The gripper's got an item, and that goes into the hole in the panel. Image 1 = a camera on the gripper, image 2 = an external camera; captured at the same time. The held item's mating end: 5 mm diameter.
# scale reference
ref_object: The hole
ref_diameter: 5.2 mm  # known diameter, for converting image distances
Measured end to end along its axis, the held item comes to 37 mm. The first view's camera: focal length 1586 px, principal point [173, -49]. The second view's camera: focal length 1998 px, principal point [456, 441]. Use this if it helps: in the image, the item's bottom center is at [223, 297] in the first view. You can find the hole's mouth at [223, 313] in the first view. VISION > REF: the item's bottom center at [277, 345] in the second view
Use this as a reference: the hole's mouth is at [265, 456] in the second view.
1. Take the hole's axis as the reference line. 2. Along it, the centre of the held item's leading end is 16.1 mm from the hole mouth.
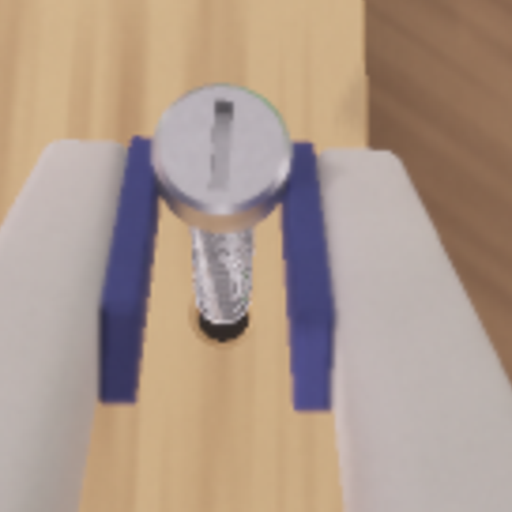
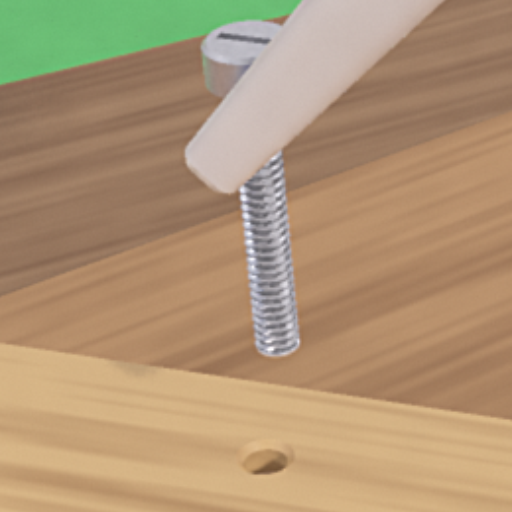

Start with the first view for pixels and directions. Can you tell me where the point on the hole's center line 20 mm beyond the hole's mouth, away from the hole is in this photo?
[224, 251]

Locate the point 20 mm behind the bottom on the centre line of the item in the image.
[222, 226]

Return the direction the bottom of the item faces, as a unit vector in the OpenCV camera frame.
[0.03, 0.47, 0.88]

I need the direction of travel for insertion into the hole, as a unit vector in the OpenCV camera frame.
[0.02, 0.47, 0.88]

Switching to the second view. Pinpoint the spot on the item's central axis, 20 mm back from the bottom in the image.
[262, 189]

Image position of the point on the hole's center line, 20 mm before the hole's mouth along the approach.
[250, 312]

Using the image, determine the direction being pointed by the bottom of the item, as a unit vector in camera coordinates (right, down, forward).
[0.03, 0.80, 0.60]

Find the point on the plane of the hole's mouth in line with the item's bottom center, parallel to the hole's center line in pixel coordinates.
[288, 460]

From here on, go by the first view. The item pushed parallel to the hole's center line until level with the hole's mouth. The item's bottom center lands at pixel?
[222, 343]

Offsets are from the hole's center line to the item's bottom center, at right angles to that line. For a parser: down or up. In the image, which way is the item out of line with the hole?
down

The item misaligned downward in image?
Yes

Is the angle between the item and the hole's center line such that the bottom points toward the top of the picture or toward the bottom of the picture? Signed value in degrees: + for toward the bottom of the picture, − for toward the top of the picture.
0

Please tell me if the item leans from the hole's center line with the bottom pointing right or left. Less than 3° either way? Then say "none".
none

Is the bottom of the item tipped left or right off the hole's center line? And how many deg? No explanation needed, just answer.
1° right

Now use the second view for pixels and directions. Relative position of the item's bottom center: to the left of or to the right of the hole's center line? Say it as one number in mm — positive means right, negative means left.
2.7

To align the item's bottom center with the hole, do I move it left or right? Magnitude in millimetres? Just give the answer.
2.7 mm left
